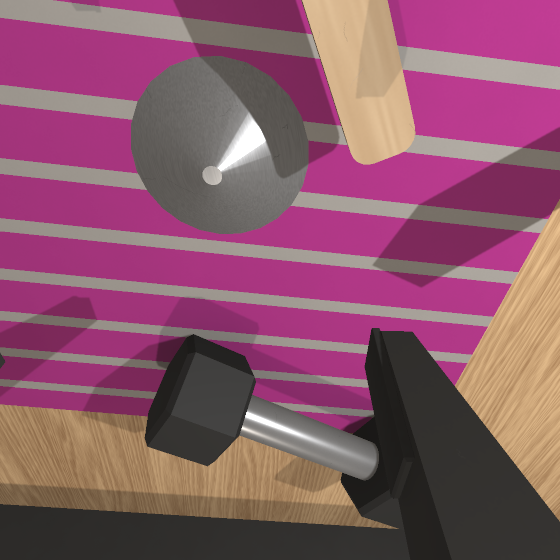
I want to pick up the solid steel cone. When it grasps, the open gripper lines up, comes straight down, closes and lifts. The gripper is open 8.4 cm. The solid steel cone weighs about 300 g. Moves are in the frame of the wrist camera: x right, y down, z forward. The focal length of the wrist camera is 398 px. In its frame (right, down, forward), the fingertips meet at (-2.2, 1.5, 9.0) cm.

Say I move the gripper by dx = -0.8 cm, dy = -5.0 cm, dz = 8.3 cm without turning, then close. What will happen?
It slips out of the fingers as they lift.

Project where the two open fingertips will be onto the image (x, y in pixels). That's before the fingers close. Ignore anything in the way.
(113, 196) and (306, 198)

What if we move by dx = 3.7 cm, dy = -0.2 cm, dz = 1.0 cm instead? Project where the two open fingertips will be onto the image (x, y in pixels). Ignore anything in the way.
(171, 326) and (506, 330)

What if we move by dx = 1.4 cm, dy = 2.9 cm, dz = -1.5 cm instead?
(14, 507) and (461, 516)
